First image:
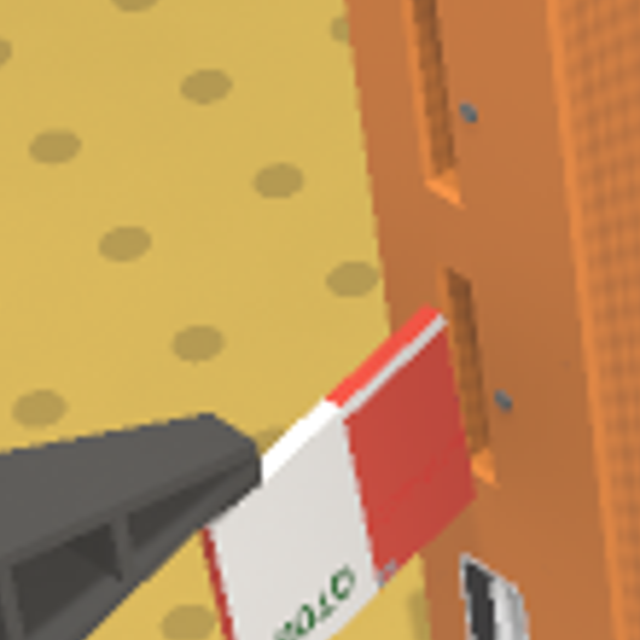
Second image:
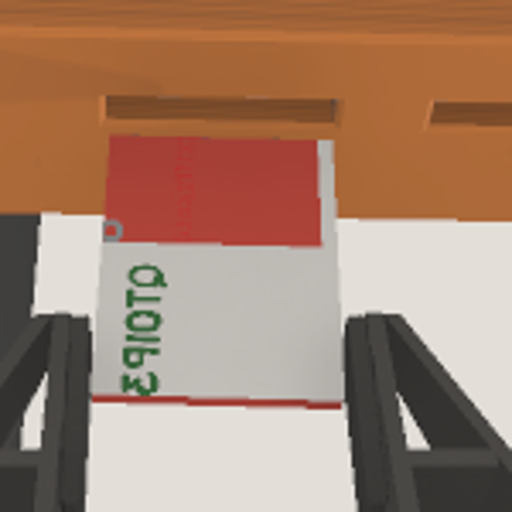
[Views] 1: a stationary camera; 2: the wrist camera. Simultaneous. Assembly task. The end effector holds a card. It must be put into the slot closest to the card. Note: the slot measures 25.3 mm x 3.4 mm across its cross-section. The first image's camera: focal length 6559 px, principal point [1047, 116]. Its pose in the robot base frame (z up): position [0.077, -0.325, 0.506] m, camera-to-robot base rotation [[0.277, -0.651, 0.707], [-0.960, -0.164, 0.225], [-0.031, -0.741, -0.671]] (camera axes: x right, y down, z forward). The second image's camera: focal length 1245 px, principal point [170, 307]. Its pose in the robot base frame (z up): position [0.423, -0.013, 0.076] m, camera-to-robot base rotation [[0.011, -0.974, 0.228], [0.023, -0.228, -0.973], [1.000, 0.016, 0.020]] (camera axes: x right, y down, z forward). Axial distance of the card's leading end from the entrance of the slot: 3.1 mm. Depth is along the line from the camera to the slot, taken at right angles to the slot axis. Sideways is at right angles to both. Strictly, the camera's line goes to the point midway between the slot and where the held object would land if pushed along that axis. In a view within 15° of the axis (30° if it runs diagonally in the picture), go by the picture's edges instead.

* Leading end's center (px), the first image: [452, 400]
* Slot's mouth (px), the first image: [465, 375]
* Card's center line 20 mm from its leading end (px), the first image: [311, 534]
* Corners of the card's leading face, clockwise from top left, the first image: [426, 303], [443, 311], [477, 495], [460, 486]
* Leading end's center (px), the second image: [220, 142]
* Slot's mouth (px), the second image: [221, 113]
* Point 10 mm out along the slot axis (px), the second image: [223, 179]
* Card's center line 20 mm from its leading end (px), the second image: [218, 296]
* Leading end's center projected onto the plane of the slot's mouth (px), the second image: [220, 122]
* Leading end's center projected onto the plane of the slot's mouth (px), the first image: [476, 382]
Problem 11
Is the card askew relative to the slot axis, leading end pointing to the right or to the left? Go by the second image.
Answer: Right
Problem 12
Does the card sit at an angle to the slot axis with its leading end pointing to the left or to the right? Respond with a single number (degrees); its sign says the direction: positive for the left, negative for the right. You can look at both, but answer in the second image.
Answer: -2.2
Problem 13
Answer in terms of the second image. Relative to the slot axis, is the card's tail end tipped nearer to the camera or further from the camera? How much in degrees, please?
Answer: 5.2 deg further
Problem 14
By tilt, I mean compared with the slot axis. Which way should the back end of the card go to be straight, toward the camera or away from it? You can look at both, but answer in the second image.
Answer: Toward the camera, by 5.2°.
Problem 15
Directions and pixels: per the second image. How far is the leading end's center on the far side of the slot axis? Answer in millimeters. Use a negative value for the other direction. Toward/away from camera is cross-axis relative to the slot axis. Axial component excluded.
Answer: +1
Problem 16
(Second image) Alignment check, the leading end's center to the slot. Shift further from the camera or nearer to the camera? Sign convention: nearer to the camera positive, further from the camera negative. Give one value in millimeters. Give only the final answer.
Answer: +1
